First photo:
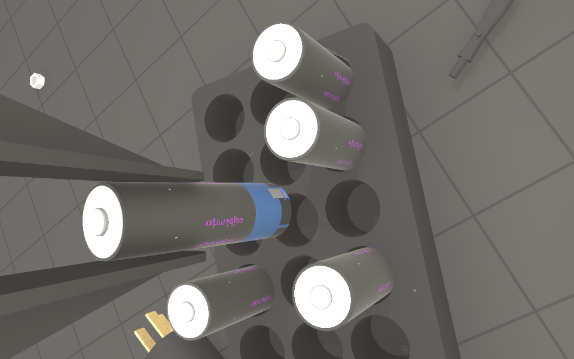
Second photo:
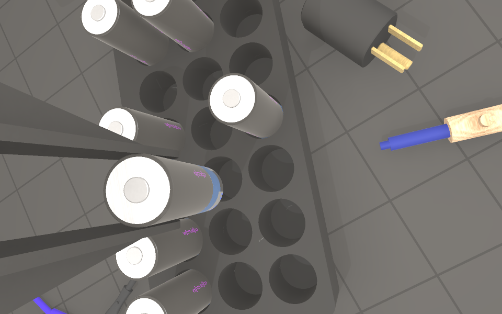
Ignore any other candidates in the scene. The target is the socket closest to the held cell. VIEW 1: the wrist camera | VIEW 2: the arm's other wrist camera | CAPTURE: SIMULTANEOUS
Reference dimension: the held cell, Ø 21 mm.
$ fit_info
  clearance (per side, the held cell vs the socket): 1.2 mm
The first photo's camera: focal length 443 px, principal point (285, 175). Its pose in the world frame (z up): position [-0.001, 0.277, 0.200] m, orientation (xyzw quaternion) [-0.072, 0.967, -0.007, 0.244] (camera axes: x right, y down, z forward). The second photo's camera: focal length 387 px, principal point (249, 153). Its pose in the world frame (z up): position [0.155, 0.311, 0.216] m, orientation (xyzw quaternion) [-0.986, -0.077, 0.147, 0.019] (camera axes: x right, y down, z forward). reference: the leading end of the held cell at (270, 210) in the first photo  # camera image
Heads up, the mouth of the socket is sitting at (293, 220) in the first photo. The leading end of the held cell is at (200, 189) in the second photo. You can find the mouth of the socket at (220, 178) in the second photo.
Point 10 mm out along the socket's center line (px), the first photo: (282, 221)
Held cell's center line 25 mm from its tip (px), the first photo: (224, 213)
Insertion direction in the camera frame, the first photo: [0.47, 0.05, 0.88]
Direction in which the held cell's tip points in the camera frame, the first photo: [0.60, 0.02, 0.80]
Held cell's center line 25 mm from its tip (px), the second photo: (184, 189)
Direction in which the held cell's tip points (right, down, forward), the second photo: [0.13, 0.09, 0.99]
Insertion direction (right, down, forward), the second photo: [0.29, 0.06, 0.96]
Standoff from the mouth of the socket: 22.1 mm
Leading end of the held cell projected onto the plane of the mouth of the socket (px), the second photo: (218, 188)
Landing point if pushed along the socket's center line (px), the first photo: (296, 209)

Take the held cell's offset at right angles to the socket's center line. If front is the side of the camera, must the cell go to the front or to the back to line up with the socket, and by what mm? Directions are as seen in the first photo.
To the back, 1.5 mm.

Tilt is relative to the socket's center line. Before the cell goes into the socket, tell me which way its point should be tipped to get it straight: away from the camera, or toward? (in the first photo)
Away

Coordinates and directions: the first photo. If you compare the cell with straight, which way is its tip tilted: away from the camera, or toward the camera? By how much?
Toward the camera, 9 degrees

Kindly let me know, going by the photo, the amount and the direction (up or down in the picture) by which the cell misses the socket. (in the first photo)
Up, 4.6 mm

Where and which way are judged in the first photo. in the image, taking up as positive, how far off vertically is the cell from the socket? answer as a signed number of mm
+4.6 mm

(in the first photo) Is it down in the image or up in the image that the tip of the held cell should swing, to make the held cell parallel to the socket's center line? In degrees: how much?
1° down

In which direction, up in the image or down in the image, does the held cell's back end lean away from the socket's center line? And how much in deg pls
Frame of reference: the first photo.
1° down
